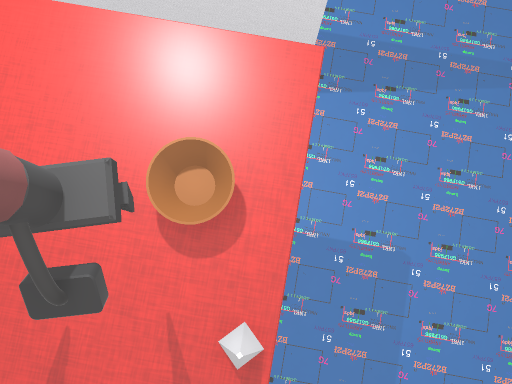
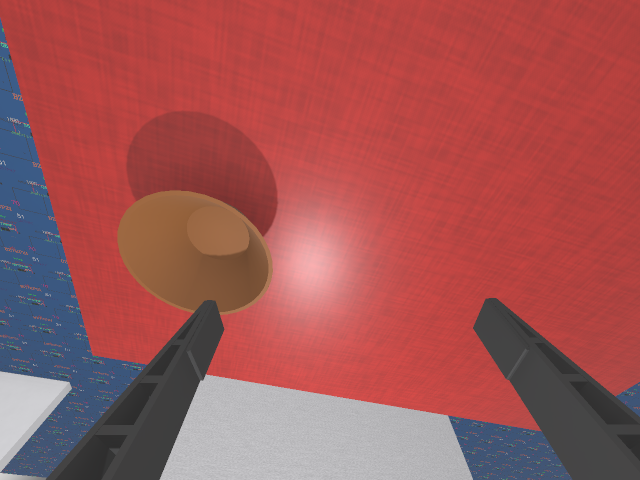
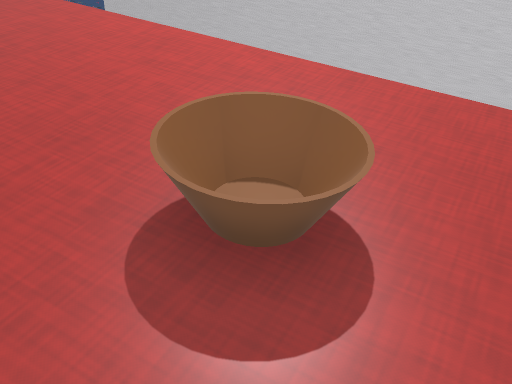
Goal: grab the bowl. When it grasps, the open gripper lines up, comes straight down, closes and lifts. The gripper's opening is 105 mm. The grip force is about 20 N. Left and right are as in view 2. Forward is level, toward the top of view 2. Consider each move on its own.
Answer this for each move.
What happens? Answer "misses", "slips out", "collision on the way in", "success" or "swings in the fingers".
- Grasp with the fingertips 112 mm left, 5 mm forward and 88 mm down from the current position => misses
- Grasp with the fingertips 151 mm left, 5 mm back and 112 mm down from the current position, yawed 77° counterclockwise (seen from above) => collision on the way in
